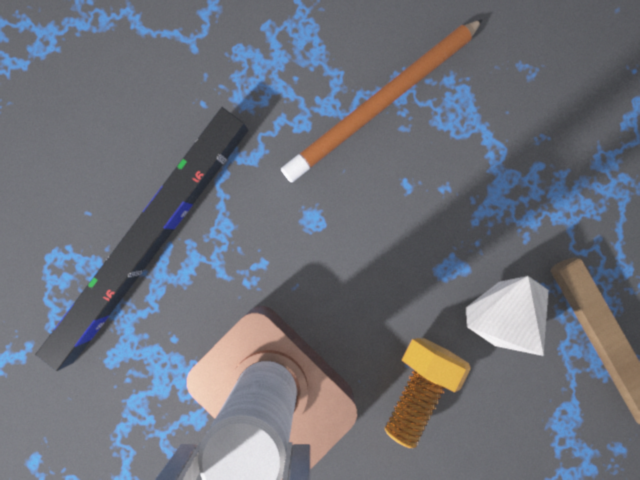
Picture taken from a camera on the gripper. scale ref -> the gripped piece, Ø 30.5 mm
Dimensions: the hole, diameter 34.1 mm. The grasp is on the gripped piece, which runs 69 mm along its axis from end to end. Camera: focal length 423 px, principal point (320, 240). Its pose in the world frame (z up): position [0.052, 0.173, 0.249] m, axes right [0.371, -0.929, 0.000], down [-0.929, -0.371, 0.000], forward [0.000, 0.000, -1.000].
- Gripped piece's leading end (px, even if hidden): (266, 390)
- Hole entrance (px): (267, 393)
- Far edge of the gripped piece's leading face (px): (258, 414)
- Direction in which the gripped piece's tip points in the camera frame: [0.00, 0.00, 1.00]
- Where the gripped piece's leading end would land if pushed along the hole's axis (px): (267, 387)

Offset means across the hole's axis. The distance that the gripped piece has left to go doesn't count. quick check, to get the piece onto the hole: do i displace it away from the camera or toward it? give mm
away from the camera, 3 mm

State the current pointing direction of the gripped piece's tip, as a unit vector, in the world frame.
[0.00, 0.00, -1.00]

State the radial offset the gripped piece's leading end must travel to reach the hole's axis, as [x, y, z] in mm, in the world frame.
[-2.9, -1.1, 0.0]

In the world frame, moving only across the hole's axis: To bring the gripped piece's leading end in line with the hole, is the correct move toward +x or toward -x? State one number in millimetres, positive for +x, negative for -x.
-3
